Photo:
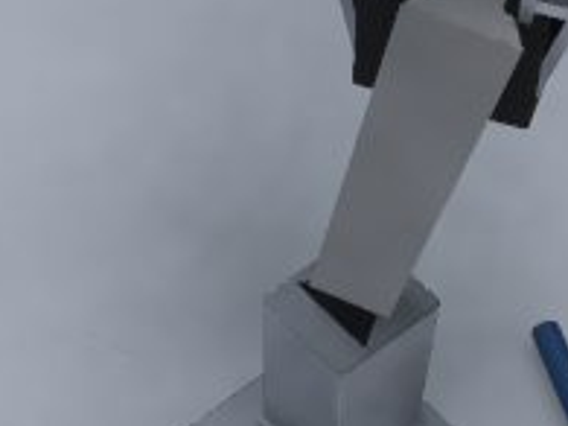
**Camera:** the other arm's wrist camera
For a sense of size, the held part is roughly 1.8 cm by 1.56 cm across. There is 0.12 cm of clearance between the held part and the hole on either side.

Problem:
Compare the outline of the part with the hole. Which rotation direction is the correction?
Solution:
Clockwise

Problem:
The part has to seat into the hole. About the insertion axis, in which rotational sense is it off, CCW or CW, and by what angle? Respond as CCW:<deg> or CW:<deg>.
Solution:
CCW:28

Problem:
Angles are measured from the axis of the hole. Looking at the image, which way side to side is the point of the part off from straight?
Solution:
Left

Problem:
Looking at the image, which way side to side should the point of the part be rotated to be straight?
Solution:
Right

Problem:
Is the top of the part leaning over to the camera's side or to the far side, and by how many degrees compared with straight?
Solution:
To the camera's side, 13 degrees.
